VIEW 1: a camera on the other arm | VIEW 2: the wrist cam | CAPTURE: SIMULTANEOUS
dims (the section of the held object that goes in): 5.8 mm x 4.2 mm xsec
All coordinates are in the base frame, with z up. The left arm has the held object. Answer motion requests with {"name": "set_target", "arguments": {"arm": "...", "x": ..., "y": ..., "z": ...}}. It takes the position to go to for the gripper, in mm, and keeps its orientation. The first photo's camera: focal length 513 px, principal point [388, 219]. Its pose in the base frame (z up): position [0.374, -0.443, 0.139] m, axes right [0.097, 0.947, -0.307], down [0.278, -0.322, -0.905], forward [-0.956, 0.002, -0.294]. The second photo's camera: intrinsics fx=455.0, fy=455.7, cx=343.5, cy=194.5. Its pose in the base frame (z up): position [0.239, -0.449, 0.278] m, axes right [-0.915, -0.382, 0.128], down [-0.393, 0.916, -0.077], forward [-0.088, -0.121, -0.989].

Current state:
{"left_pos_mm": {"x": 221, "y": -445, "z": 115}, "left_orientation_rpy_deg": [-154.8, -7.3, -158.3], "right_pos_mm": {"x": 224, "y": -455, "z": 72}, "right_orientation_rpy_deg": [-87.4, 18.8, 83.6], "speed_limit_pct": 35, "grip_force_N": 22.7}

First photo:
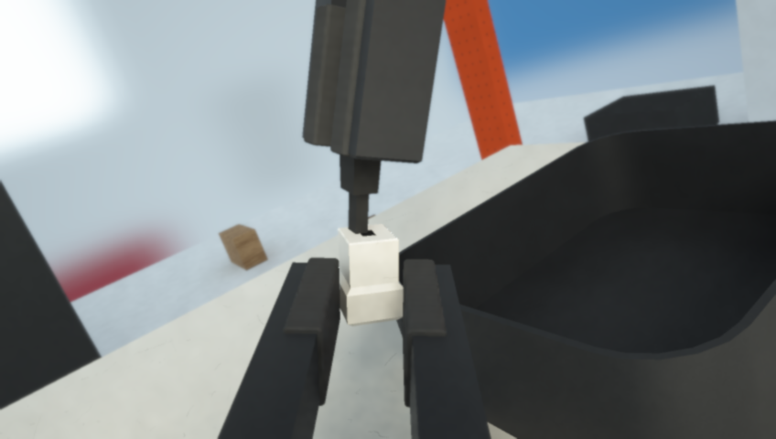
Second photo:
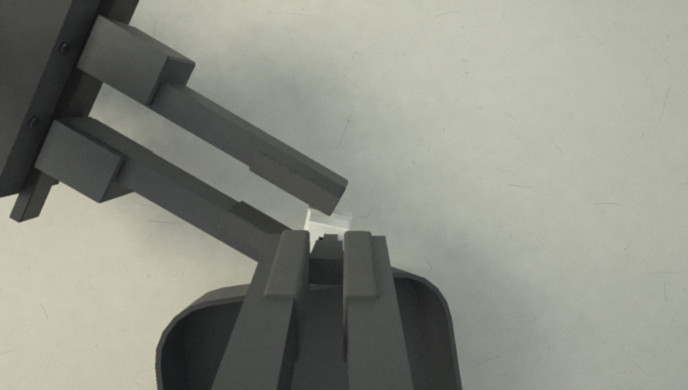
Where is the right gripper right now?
{"x": 224, "y": -455, "z": 72}
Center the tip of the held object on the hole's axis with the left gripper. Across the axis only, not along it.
{"name": "set_target", "arguments": {"arm": "left", "x": 223, "y": -442, "z": 114}}
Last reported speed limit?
35%
